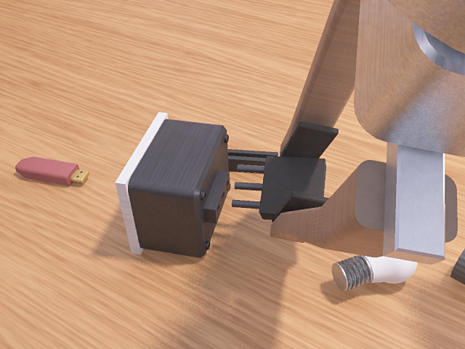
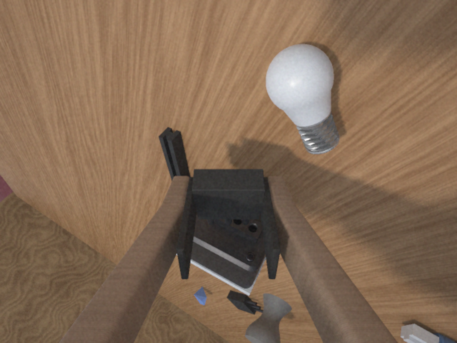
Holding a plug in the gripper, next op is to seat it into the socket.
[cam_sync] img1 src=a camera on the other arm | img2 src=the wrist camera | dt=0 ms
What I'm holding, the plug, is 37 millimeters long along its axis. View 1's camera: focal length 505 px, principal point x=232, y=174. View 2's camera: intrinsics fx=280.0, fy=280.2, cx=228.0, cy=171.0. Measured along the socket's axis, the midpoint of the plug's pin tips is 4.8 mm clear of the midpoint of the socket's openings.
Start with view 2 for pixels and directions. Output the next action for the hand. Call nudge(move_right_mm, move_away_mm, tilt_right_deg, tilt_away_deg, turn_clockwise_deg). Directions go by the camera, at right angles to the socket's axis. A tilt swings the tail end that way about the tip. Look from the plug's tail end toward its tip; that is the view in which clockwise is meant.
nudge(4.4, 4.0, 2, 5, 28)
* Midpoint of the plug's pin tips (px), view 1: x=235, y=185
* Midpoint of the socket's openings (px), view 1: x=223, y=197
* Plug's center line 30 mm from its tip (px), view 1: x=306, y=190
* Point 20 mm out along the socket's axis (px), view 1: x=269, y=203
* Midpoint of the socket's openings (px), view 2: x=238, y=220
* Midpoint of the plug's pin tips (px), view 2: x=228, y=221
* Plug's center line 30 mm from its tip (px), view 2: x=228, y=189
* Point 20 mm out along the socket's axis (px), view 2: x=241, y=198
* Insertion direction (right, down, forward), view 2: [-0.05, 0.61, 0.79]
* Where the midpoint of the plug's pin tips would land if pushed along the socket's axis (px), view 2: x=228, y=226
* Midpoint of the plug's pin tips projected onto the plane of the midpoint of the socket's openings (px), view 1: x=224, y=184
